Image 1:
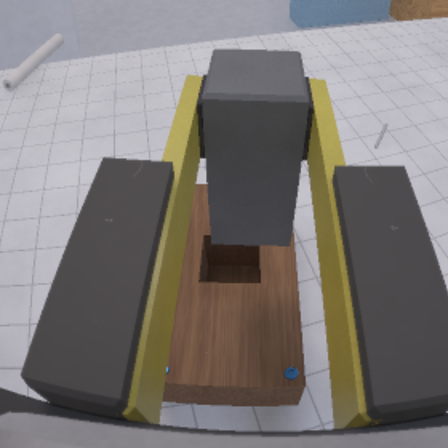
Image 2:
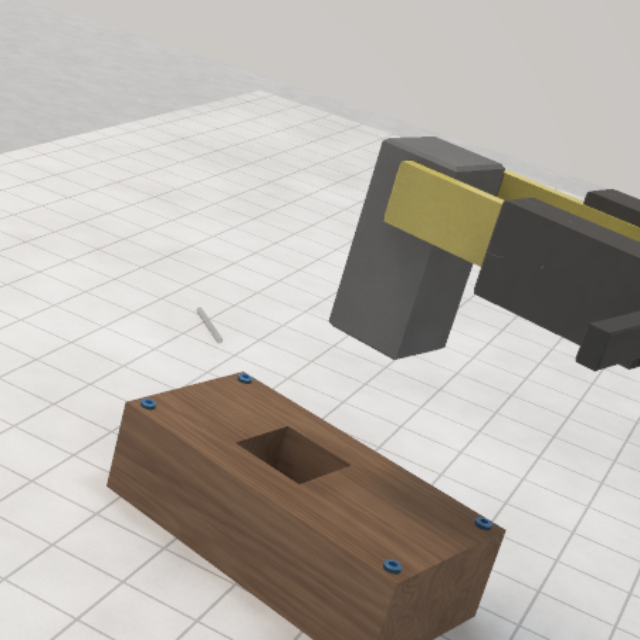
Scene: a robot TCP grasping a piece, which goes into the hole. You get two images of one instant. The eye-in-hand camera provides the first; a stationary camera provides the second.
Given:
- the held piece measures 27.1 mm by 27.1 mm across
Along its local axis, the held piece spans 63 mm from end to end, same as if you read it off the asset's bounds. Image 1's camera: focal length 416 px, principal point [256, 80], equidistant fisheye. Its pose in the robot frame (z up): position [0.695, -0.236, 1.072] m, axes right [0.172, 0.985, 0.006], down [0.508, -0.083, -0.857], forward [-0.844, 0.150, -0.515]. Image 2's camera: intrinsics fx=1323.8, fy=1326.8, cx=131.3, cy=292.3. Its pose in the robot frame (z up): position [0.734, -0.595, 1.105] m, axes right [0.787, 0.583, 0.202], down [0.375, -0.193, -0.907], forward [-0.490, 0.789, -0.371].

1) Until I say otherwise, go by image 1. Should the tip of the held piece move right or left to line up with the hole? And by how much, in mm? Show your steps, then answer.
Leading end at [251, 218], hole at [230, 258]
Gap along the axis ≈ 48.3 mm
Pushed straight in, it lands at [251, 284]
Its miss has a component of 20.1 px right
Scale that way ≈ 2.16 px/mm
Offset = 20.1 / 2.16 = 9.3 mm
=> Left, 9.3 mm
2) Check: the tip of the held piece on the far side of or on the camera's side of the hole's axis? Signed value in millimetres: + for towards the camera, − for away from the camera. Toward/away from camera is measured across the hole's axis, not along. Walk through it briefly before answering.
Image 1: leading end at [251, 218], hole at [230, 258]
Image 2: leading end at [385, 337], hole at [293, 454]
Let g be the gap along the axis, d the offset away from image 1's camera, and s the offset to the right in image 1
s ≈ 9.3 mm
In image 1 it looks 14.5 mm out along the axis: 0.57 g + 0.82 d - 0.03 s = 14.5
In image 2 it looks 43.4 mm out along the axis: 0.89 g + 0.22 d + 0.39 s = 43.4
Solving: g = 48.6 mm, d = -15.7 mm
=> 15.7
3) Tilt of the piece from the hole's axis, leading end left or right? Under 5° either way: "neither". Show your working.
Leading end at [251, 218]
50 mm back along its center line: [255, 107]
If it were straight, that would be at [251, 106]
The difference has a component of 3.7 px right
At about 3.42 px/mm, that's 3.7 / 3.42 = 1.1 mm
Its top leans asin(1.1 / 50) = 1° that way, so its leading end points left
=> neither
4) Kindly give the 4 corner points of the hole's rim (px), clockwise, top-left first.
[203, 234], [260, 235], [260, 283], [198, 282]
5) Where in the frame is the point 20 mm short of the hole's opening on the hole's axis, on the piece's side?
[228, 233]
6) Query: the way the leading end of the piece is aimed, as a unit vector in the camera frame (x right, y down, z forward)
[-0.03, 0.86, 0.52]
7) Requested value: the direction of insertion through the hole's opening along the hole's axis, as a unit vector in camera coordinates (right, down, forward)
[-0.01, 0.86, 0.51]
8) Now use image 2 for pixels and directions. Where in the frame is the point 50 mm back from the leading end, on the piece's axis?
[432, 189]
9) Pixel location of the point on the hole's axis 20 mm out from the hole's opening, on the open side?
[308, 401]
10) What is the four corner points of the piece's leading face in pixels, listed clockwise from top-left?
[332, 326], [378, 317], [438, 349], [393, 360]
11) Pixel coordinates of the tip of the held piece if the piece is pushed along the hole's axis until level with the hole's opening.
[345, 468]
